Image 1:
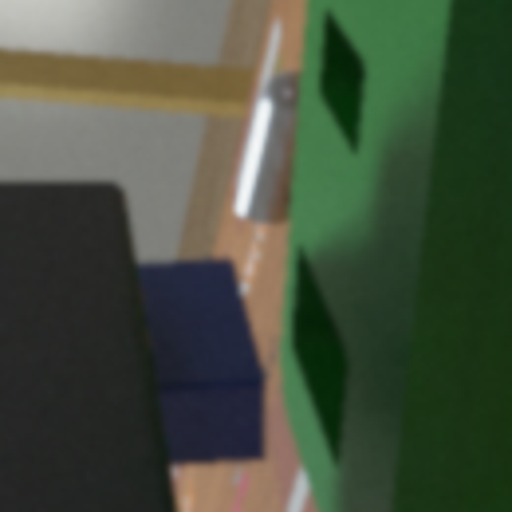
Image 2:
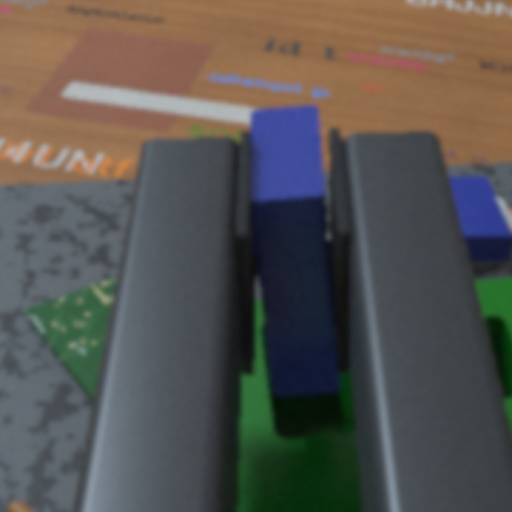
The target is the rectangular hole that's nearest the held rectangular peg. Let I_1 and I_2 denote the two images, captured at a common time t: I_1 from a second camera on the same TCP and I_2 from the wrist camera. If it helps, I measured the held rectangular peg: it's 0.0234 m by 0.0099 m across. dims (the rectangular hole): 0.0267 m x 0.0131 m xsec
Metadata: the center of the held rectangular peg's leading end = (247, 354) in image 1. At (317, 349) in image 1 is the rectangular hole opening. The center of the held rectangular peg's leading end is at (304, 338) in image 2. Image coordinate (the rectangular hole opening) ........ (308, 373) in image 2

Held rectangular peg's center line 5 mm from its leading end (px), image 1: (198, 357)
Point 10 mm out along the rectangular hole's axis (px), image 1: (218, 350)
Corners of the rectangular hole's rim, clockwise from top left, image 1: (298, 236), (349, 356), (338, 477), (289, 343)
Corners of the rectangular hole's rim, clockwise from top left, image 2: (258, 321), (337, 314), (364, 432), (274, 441)
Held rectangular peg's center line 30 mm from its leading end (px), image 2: (288, 175)
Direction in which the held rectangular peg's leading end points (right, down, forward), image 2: [0.09, 0.86, 0.50]
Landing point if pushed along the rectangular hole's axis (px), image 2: (305, 373)
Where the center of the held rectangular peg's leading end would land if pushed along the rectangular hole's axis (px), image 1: (316, 353)

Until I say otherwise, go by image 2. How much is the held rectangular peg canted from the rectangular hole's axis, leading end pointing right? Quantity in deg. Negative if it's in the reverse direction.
3

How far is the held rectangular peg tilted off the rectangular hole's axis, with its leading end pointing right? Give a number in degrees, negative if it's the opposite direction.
3

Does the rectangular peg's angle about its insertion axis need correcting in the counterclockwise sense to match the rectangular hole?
Yes.

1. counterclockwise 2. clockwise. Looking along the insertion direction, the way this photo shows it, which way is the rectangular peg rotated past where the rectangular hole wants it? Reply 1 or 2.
2

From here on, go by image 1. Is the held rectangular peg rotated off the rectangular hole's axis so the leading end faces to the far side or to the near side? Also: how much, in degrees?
Near side, 2°

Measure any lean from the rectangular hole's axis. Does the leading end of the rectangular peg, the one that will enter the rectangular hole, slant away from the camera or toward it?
toward

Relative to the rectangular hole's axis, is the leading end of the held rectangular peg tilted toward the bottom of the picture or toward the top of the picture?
Up

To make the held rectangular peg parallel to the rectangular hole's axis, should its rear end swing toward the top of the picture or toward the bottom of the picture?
Up
